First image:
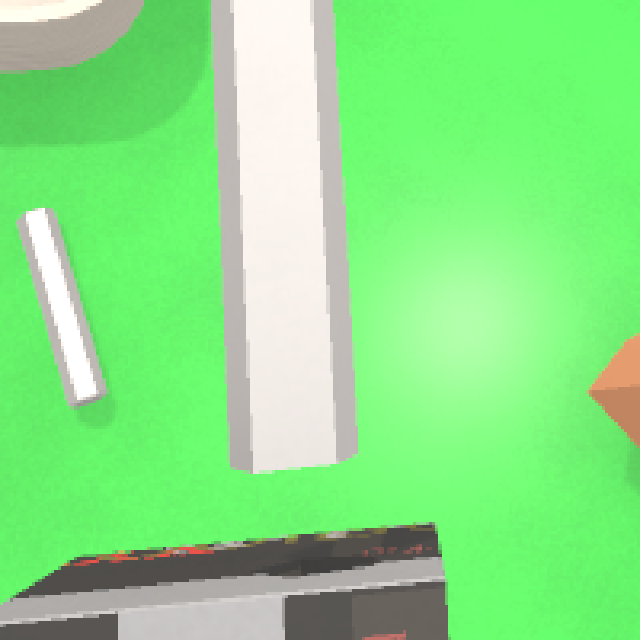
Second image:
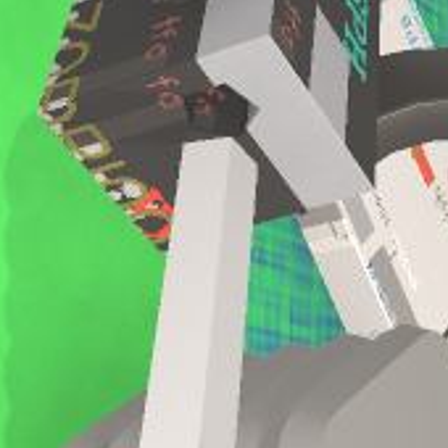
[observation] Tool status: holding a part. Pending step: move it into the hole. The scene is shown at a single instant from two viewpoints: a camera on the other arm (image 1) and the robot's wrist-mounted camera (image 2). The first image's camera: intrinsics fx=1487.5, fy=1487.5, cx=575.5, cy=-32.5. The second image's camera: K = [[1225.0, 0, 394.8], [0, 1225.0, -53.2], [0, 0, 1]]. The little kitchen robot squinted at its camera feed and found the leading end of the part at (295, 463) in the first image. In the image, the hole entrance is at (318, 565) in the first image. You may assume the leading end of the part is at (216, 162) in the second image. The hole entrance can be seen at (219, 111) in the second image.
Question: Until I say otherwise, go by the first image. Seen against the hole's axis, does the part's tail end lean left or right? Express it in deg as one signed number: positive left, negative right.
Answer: +1
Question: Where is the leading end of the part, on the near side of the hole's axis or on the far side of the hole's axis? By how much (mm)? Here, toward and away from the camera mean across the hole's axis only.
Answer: 0 mm
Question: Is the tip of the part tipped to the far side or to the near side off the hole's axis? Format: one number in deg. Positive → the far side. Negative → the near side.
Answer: +2
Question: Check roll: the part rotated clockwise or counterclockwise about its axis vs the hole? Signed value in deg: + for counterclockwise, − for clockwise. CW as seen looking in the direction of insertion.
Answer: -14
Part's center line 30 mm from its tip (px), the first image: (275, 59)
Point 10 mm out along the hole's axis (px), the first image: (313, 421)
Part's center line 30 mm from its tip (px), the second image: (190, 385)
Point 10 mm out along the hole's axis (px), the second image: (209, 172)
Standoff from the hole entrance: 7 mm
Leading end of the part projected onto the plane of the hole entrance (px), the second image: (223, 119)
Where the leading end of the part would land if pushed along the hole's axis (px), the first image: (298, 567)
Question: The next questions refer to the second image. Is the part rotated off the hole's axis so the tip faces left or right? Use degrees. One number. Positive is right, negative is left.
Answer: -2
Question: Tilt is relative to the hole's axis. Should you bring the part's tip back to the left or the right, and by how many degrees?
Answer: The right, 2°
